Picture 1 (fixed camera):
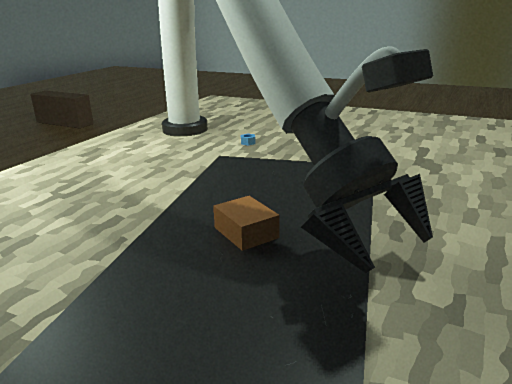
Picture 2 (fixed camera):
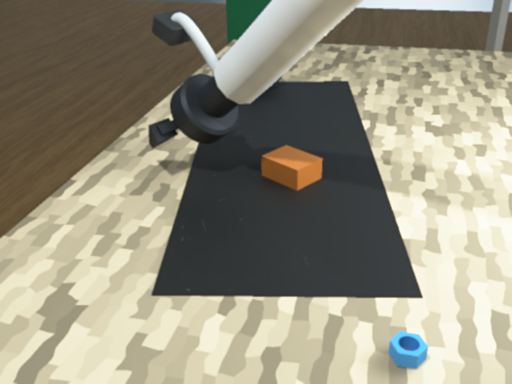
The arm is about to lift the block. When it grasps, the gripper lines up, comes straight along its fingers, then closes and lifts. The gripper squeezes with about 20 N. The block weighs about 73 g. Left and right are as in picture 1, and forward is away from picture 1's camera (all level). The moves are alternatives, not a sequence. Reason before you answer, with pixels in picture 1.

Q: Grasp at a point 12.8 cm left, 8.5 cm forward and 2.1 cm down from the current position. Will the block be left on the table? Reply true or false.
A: Open fingertips: (226, 243) and (283, 221)
Their height above the table: 1.0 cm
Way in: clear.
The fingers overlap it by 3.4 cm from their tips.
Width at the pads: 4.9 cm
Once gripped, the pads press on it head-on.
Weight: about 73 g
Center of mass: (245, 221)
The pads can hold that.
Answer: false

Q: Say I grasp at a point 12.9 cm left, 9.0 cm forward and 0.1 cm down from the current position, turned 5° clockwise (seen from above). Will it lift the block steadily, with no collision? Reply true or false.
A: Open fingertips: (222, 222) and (283, 204)
Their height above the table: 3.0 cm
Way in: clear.
The fingers overlap it by 0.3 cm from their tips.
Width at the pads: 4.6 cm
Once gripped, the pads press on it head-on.
Weight: about 73 g
Center of mass: (245, 221)
The pads can hold that.
Answer: true

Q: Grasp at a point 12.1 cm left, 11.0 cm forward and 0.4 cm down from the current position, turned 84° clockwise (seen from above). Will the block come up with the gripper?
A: Open fingertips: (239, 197) and (286, 218)
Their height above the table: 2.7 cm
Way in: clear.
The fingers overlap it by 0.7 cm from their tips.
They meet a corner or a slope.
That's too steep for friction to hold.
Answer: No

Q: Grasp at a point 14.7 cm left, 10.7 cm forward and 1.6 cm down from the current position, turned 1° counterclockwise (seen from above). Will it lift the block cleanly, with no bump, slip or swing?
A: Open fingertips: (209, 229) and (265, 209)
Their height above the table: 1.5 cm
Way in: clear.
The fingers overlap it by 2.6 cm from their tips.
Width at the pads: 4.6 cm
Once gripped, the pads press on it head-on.
Weight: about 73 g
Center of mass: (245, 221)
The pads can hold that.
Answer: Yes

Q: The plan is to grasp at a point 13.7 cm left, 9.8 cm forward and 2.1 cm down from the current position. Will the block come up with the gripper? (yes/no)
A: Open fingertips: (218, 237) and (274, 216)
Their height above the table: 1.0 cm
Way in: clear.
The fingers overlap it by 3.4 cm from their tips.
Width at the pads: 4.8 cm
Once gripped, the pads press on it head-on.
Weight: about 73 g
Center of mass: (245, 221)
The pads can hold that.
Answer: yes

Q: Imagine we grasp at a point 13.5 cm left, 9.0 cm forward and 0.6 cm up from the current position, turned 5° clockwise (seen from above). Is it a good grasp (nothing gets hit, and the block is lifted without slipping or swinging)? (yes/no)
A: Open fingertips: (216, 216) and (278, 198)
Their height above the table: 3.7 cm
Way in: clear.
Between the pads: nothing. They close 0.7 cm to the side of it.
Answer: no

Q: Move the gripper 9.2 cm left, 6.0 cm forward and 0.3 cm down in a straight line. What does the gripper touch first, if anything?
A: Path of the gripper's tip: (401, 254) to (291, 227)
Height above the table: 3.1 cm to 2.8 cm
Nothing is in the way.
Answer: Nothing

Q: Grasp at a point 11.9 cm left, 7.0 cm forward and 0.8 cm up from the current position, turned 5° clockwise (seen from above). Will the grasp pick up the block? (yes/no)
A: Open fingertips: (231, 223) and (294, 204)
Their height above the table: 3.9 cm
Way in: clear.
Between the pads: nothing. They close 1.0 cm to the side of it.
Answer: no
